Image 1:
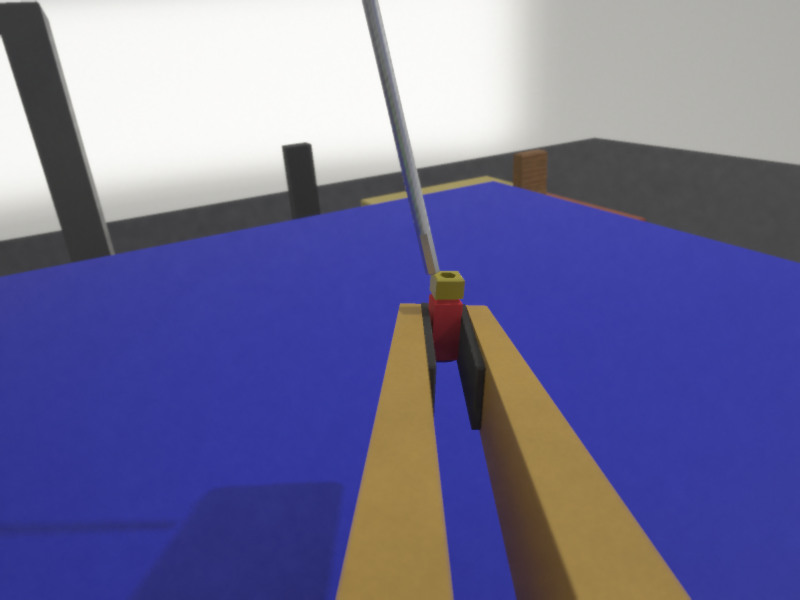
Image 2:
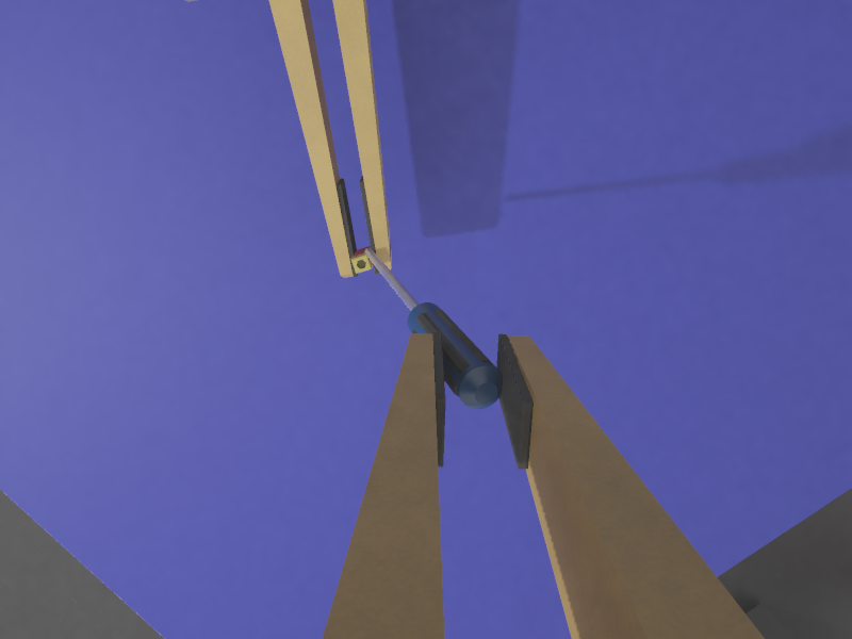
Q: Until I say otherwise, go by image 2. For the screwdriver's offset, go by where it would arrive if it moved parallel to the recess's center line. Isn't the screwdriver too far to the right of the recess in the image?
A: Yes

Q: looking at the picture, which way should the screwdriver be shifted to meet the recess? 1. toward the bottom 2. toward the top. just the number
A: 1

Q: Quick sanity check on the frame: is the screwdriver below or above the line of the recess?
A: Above

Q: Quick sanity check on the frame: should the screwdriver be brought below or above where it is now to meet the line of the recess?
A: Below

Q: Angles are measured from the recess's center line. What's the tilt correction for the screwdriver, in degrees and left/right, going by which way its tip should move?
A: 17° right

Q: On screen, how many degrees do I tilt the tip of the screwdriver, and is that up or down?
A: 4°, down
